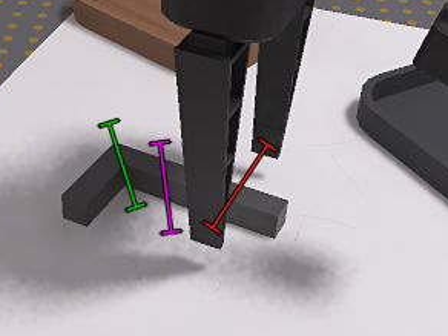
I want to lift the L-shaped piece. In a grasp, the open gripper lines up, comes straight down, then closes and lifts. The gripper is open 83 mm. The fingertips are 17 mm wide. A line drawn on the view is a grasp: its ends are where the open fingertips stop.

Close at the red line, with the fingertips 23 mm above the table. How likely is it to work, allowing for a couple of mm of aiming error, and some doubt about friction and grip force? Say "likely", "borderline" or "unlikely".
unlikely
